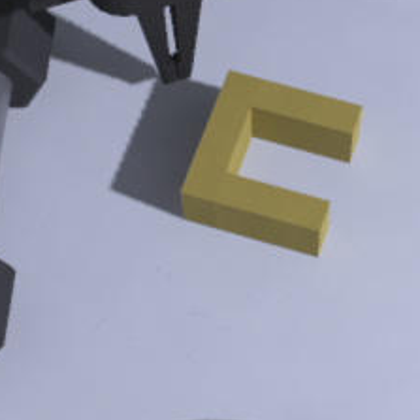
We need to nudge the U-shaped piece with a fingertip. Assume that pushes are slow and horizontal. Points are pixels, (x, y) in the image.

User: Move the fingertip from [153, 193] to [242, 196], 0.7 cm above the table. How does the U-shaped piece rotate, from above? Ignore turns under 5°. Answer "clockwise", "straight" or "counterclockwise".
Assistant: counterclockwise

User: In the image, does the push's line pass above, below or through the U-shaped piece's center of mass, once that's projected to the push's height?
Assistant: Below it

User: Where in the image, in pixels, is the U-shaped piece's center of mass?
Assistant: [262, 160]
